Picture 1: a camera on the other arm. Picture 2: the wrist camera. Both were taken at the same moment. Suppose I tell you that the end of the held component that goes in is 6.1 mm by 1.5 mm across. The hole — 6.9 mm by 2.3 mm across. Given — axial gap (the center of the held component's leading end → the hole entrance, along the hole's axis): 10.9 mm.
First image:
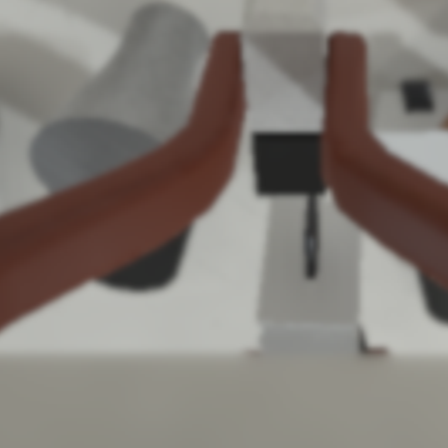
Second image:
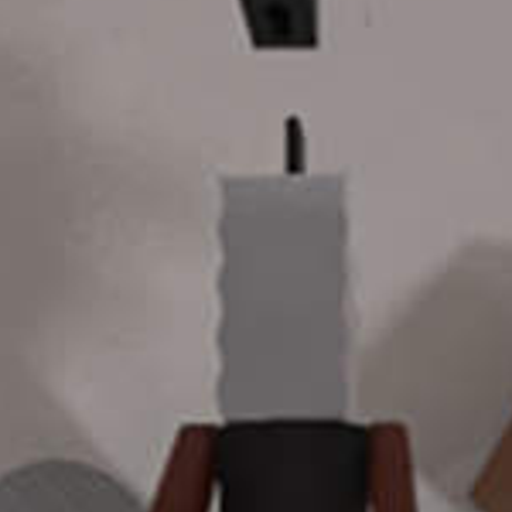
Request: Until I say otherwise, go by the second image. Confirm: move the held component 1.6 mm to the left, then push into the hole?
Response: Yes. It's already straight, so go ahead.
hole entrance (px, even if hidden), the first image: [293, 155]
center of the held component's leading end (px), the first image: [311, 215]
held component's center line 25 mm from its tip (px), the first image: [314, 333]
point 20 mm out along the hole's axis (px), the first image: [298, 265]
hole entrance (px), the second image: [279, 23]
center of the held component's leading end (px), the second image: [295, 127]
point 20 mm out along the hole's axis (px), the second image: [278, 215]
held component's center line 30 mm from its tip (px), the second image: [294, 428]
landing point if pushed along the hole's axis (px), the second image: [296, 24]
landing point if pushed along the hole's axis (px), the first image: [309, 152]
